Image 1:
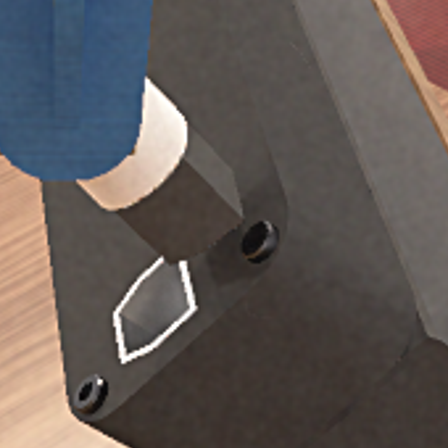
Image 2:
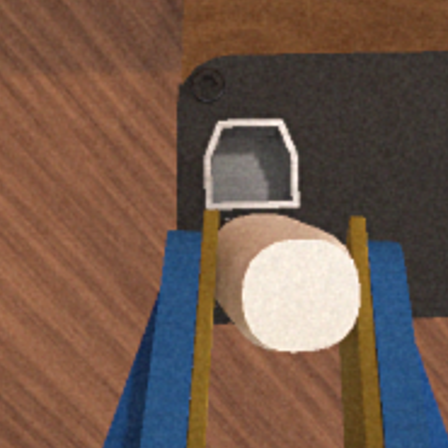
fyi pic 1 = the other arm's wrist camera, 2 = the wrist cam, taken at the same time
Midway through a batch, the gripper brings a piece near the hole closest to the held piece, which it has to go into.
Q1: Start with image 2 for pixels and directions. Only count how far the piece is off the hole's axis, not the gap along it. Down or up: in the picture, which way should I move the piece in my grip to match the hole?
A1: up
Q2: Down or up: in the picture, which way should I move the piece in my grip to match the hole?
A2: up
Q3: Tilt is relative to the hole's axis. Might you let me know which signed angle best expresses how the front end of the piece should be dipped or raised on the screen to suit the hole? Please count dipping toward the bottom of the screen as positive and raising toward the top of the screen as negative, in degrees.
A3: +7°
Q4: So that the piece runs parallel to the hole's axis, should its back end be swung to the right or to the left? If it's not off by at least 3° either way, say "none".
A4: left
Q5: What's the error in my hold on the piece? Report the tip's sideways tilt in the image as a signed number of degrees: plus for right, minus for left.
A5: -6°
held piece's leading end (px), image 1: [203, 222]
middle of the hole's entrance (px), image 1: [152, 306]
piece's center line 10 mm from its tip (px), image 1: [156, 174]
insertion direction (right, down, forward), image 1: [0.70, 0.46, 0.55]
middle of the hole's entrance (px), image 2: [251, 163]
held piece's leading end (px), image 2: [250, 256]
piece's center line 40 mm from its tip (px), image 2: [291, 287]
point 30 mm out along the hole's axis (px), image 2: [258, 139]
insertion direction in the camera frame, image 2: [-0.06, 0.24, 0.97]
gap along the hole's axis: 4.9 mm
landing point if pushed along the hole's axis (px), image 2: [249, 257]
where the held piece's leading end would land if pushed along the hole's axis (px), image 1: [229, 239]
